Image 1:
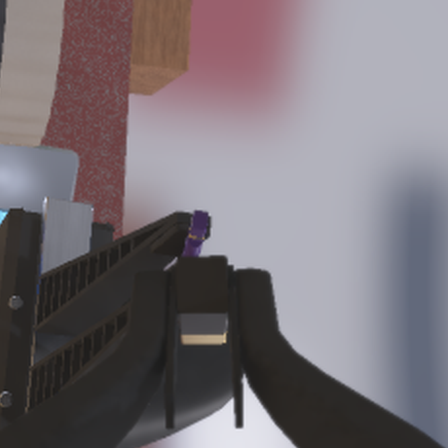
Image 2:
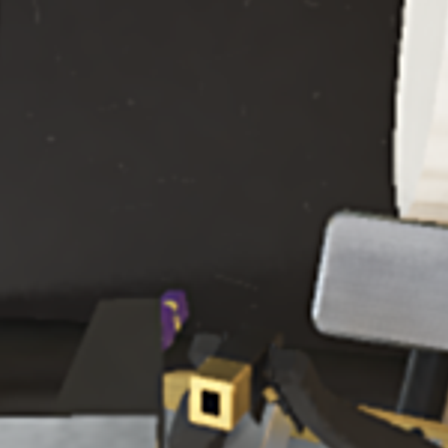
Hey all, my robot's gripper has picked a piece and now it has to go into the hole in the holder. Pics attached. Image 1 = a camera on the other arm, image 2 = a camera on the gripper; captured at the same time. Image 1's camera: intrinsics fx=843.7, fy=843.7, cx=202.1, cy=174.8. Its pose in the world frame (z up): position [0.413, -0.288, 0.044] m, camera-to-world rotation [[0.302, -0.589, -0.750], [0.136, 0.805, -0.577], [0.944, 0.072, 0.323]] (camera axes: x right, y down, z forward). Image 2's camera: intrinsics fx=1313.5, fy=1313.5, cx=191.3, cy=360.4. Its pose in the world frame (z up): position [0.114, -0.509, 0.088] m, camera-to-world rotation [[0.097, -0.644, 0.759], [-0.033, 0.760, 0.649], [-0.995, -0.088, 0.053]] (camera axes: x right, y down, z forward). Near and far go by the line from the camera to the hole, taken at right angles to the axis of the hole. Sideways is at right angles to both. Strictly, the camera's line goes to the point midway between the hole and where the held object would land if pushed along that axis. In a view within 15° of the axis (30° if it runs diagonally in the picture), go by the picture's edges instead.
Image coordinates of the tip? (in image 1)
(200, 219)
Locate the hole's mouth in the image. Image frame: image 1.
(203, 318)
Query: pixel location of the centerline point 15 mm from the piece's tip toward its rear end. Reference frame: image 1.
(193, 243)
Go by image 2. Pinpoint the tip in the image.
(177, 304)
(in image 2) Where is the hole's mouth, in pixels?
(210, 403)
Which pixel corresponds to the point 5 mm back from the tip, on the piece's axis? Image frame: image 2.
(166, 317)
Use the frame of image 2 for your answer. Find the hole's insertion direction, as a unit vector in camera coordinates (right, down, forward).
[0.41, -0.39, 0.82]
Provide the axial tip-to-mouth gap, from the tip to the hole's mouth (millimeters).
15.0 mm
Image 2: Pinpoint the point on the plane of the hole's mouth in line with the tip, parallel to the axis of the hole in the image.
(215, 271)
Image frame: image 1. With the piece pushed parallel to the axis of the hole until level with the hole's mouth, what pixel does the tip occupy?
(199, 194)
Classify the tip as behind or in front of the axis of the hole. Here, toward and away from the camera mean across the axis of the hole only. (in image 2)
In front
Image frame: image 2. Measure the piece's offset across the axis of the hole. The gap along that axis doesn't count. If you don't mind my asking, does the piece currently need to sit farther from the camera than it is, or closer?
farther
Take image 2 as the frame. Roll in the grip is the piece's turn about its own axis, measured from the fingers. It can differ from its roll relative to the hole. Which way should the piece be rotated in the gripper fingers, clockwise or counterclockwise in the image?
Clockwise
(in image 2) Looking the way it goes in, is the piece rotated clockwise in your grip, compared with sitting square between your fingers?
No
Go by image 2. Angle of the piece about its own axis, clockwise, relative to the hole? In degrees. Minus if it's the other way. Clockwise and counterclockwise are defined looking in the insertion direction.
-9
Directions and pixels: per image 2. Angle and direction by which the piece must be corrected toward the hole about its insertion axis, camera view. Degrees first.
9° clockwise
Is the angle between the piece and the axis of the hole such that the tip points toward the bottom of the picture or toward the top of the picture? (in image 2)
Up
